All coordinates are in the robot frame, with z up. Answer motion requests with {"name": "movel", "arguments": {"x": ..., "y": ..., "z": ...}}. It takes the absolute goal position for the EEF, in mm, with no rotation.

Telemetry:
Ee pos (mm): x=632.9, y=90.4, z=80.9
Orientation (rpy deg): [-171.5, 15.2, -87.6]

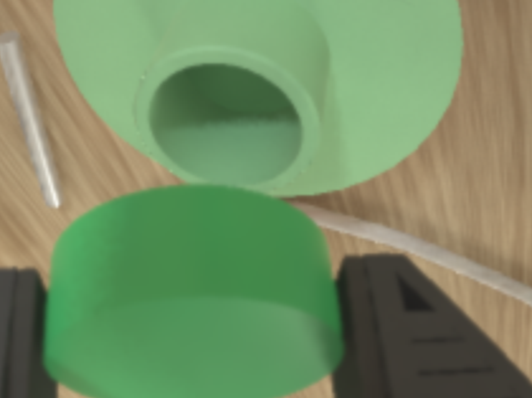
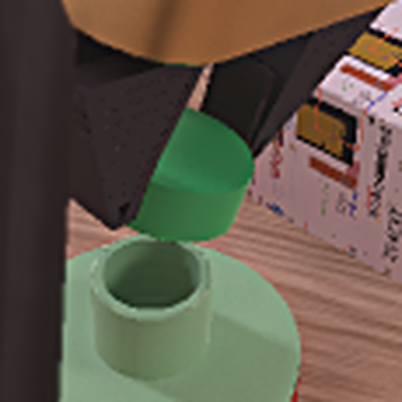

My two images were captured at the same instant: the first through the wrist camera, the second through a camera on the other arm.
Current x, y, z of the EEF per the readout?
x=632.9, y=90.4, z=80.9
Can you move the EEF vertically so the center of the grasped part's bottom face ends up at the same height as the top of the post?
{"name": "movel", "arguments": {"x": 632.9, "y": 90.4, "z": 56.6}}
